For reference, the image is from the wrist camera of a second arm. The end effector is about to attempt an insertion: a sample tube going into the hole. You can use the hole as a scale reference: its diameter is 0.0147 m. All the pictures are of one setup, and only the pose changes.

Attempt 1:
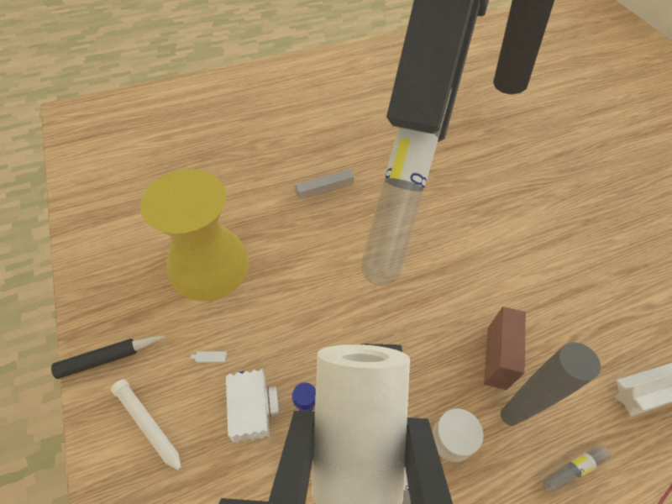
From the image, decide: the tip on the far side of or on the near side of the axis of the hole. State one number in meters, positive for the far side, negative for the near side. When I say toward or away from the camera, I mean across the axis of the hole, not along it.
-0.002
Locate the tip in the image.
(376, 284)
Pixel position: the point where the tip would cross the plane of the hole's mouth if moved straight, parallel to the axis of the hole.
(372, 357)
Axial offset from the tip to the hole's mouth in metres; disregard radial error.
0.024 m

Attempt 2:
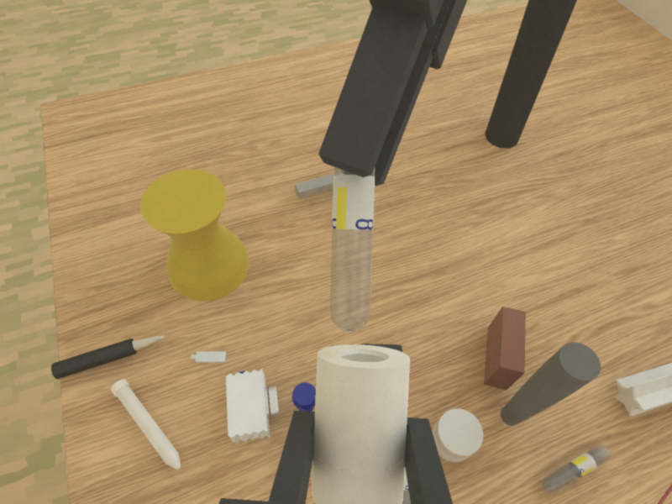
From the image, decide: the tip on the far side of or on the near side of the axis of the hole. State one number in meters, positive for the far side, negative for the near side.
0.001
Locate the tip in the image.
(349, 330)
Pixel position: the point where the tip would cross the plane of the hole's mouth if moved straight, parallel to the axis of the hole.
(348, 353)
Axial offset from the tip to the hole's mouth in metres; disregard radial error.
0.008 m

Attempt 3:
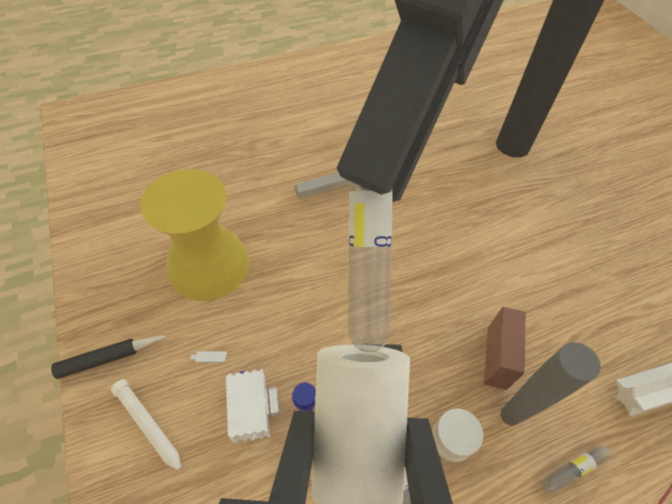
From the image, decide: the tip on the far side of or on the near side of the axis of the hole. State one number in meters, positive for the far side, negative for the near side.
-0.004
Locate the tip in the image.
(368, 351)
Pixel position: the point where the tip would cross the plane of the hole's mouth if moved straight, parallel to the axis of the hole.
(368, 358)
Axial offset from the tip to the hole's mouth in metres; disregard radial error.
0.003 m

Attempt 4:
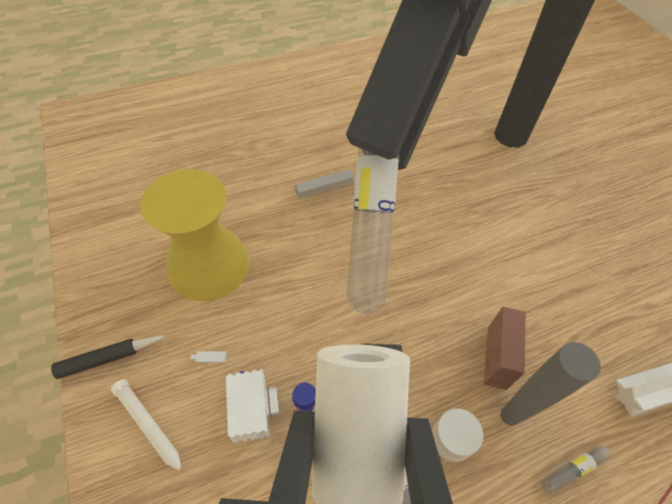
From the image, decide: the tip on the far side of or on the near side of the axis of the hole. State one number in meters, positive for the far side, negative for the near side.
0.000
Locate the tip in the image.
(365, 313)
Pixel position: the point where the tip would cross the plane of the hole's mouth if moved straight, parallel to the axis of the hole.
(363, 355)
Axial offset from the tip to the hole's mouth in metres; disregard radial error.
0.014 m

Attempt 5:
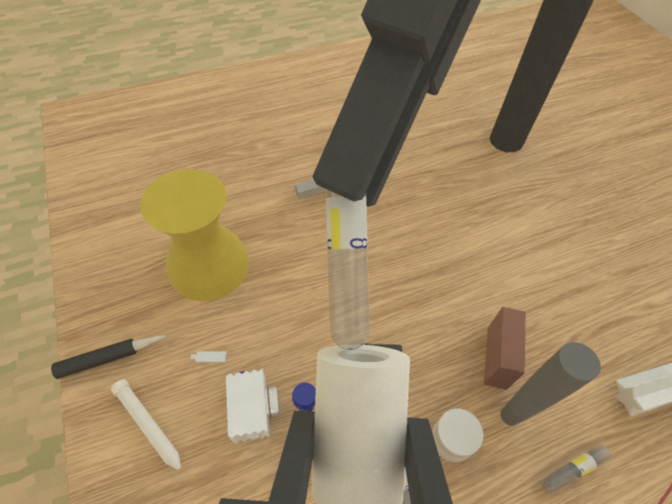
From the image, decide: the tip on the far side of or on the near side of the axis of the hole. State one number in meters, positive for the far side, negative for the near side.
0.002
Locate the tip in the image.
(350, 349)
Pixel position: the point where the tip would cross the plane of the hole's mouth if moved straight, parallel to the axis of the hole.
(350, 352)
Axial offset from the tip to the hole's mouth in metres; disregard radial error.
0.001 m

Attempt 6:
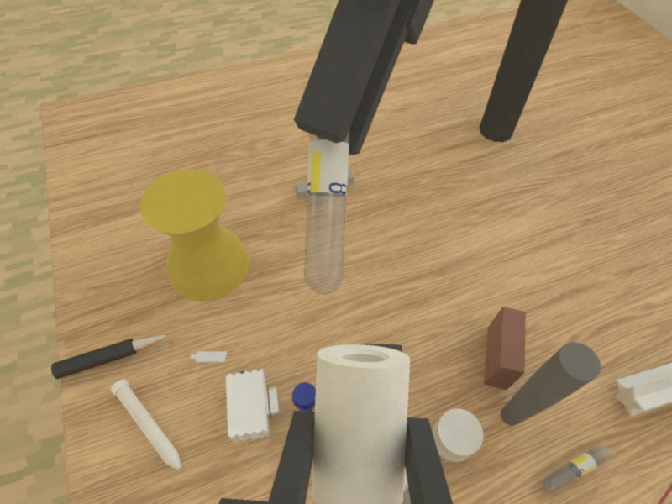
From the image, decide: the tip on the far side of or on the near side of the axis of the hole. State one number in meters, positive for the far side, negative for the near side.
0.005
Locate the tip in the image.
(322, 293)
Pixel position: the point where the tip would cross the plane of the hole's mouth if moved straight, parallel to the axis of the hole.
(320, 349)
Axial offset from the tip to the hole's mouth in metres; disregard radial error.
0.020 m

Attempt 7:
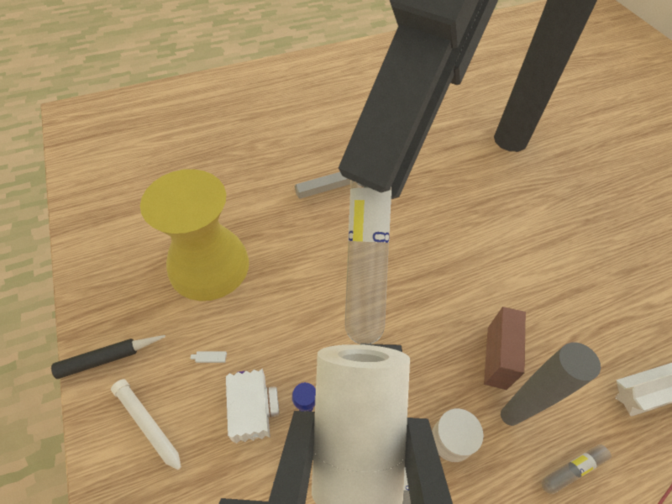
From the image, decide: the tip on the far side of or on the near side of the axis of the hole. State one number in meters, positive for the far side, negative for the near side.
0.000
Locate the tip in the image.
(363, 343)
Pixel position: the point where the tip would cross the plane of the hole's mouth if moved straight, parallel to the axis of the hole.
(363, 355)
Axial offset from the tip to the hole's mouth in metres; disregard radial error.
0.004 m

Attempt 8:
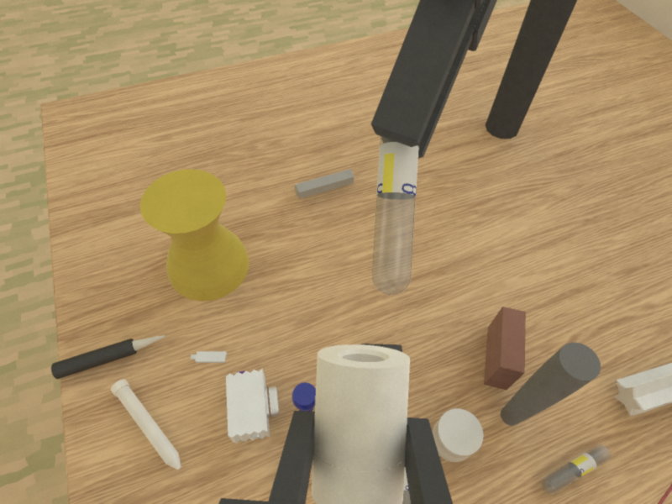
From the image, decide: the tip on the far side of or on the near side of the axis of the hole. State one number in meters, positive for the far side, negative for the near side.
0.005
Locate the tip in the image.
(390, 294)
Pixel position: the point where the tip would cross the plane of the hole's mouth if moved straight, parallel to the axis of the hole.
(387, 353)
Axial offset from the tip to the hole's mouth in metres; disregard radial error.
0.020 m
